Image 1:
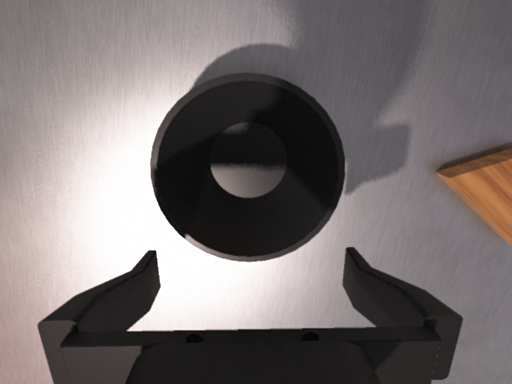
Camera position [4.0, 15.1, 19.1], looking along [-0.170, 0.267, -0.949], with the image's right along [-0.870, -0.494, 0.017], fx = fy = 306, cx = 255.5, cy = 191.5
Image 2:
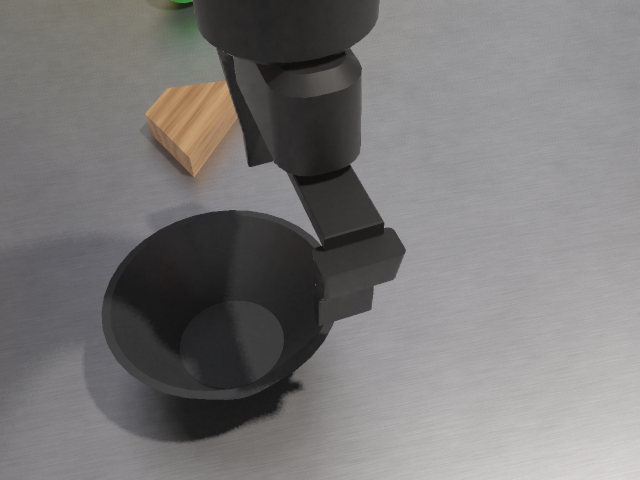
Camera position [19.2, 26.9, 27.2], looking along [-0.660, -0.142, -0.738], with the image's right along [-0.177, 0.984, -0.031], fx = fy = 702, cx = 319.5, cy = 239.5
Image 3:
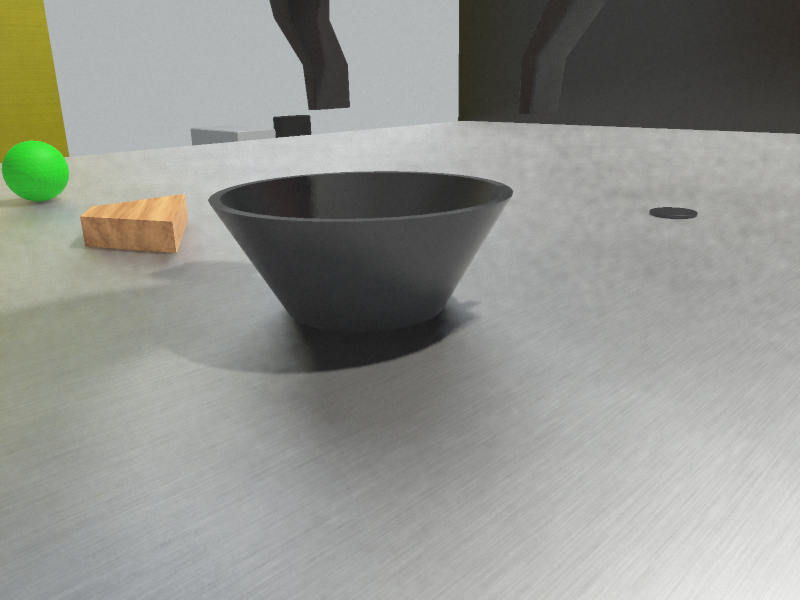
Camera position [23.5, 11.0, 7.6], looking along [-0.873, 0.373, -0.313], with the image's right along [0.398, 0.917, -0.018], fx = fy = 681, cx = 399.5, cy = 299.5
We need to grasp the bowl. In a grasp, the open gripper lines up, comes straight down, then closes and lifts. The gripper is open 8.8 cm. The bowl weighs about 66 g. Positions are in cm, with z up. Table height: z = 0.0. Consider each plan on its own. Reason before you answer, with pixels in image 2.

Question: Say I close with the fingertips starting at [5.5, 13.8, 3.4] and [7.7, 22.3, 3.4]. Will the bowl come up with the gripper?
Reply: Open fingertips: [79, 352] and [271, 435]
Their height above the table: 3.4 cm
Way in: clear.
The fingers overlap it by 0.6 cm from their tips.
They meet a corner or a slope.
That's too steep for friction to hold.
Answer: No.

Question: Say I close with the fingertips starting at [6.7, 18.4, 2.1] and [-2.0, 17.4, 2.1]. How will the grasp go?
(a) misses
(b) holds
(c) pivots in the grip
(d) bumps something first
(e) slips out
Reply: Open fingertips: [186, 413] and [219, 248]
Their height above the table: 2.1 cm
Way in: a finger hits the bowl at [189, 390].
Answer: d
